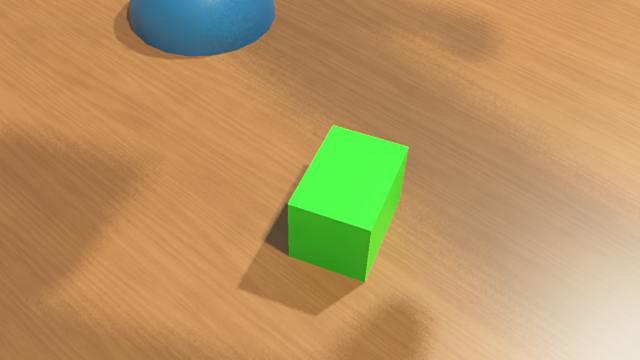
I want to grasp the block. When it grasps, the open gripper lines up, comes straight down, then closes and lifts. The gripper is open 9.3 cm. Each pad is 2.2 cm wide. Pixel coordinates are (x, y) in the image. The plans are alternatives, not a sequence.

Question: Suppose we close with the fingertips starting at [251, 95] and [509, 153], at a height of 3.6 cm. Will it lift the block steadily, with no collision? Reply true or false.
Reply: false

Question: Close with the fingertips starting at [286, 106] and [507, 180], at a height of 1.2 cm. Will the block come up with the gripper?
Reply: No

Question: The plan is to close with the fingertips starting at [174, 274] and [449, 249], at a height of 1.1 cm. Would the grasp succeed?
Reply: No

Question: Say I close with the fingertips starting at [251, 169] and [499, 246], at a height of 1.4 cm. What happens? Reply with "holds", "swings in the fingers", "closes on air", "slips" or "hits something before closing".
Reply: holds

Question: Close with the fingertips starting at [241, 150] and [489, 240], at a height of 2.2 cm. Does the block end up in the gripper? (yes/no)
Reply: yes

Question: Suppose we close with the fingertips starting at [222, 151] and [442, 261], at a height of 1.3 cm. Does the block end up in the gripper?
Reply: Yes.

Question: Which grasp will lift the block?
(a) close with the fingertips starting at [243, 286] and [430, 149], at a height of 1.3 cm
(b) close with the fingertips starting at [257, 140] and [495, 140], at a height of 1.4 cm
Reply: (a)

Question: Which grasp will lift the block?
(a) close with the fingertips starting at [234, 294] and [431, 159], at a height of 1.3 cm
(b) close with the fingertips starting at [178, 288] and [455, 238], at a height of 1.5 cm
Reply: (a)
